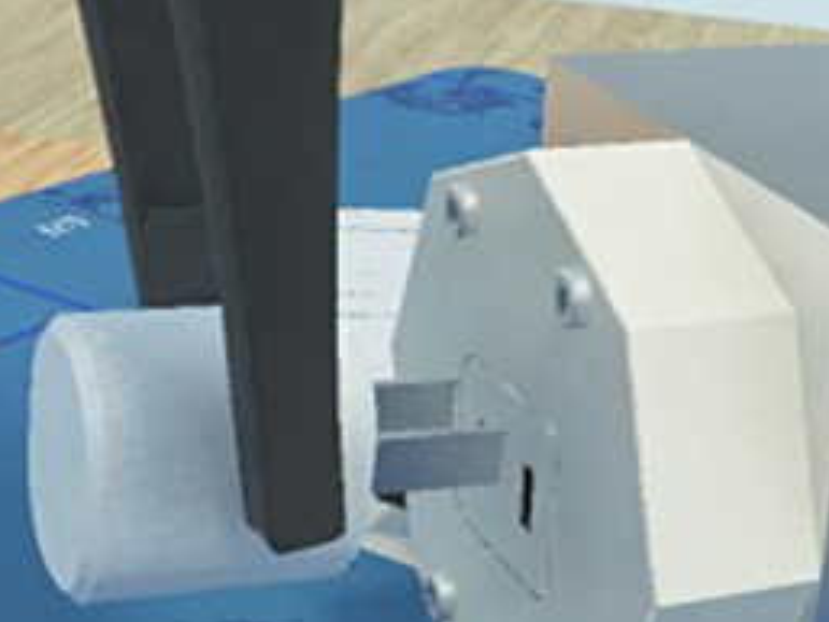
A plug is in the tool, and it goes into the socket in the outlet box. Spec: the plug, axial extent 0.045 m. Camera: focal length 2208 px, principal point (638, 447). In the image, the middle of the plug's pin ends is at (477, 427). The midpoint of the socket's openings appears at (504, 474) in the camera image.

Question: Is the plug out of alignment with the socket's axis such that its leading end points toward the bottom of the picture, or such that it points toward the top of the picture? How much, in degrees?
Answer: Down, 2.4°

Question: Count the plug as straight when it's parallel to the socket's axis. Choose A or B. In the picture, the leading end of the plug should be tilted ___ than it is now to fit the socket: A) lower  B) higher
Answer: B

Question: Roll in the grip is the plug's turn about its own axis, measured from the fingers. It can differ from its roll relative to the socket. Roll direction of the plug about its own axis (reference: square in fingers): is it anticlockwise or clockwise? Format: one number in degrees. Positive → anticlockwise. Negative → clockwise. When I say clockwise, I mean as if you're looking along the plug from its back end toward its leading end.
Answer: -2.1

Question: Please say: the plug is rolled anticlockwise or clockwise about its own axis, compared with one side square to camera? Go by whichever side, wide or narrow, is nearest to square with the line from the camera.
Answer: Clockwise

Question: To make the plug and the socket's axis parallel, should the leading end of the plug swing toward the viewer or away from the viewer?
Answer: Toward

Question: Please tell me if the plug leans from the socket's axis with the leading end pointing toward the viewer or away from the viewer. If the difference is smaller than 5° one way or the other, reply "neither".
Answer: neither

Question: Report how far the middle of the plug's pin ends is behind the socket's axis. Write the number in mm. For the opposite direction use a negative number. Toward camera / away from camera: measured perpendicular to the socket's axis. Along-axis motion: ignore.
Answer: -13.9

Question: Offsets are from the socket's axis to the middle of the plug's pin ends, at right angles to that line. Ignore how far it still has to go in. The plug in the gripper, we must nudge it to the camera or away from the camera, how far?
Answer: Away from the camera, 13.9 mm.
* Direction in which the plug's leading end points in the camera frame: [0.87, -0.08, 0.48]
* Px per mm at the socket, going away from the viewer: 3.4
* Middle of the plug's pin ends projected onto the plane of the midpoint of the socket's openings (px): (547, 419)
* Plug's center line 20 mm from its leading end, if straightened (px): (299, 450)
